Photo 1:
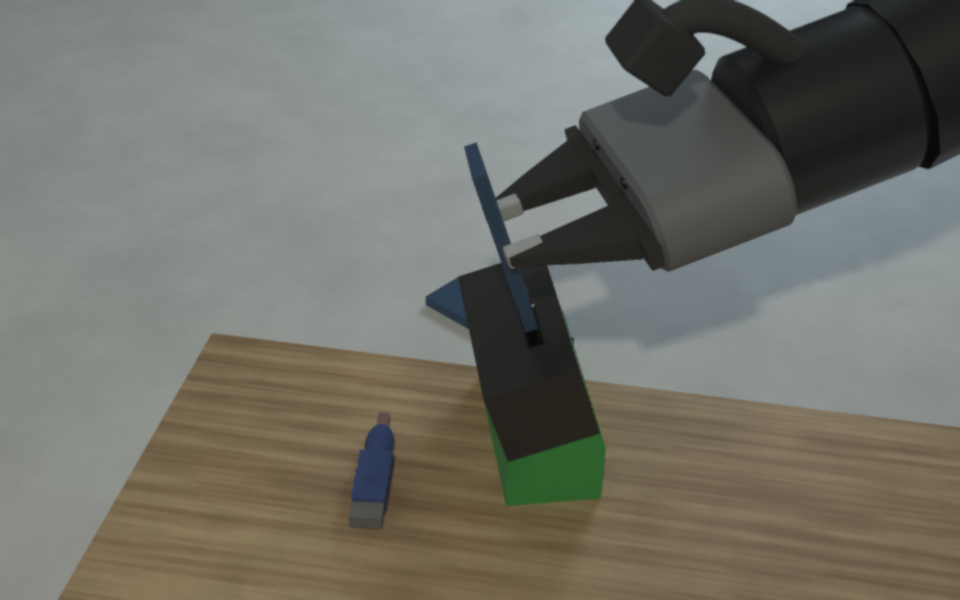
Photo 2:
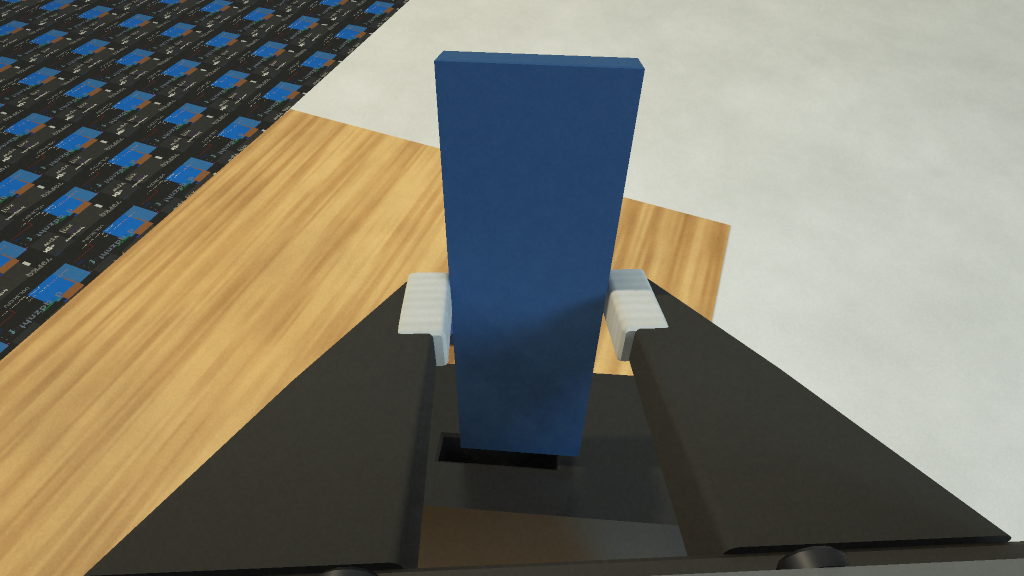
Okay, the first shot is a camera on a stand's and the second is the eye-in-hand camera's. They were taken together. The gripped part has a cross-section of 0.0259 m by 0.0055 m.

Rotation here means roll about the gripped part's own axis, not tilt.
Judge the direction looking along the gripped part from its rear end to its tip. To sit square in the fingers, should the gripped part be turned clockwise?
No
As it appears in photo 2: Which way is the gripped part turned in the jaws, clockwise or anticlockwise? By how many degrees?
Clockwise, 7°
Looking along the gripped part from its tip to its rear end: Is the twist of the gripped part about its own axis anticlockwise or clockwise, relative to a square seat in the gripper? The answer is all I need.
Anticlockwise
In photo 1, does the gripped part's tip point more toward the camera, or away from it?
Away
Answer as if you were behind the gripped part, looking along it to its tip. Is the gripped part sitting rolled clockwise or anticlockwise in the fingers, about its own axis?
Clockwise
